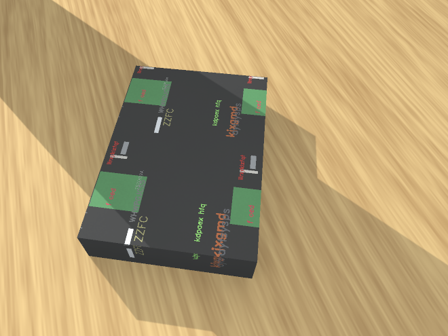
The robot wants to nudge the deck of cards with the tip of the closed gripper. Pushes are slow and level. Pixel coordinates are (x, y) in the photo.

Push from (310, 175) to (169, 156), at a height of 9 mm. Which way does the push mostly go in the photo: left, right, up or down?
left

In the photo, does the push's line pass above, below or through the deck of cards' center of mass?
Through it

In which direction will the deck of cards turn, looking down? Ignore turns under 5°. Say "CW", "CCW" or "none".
none
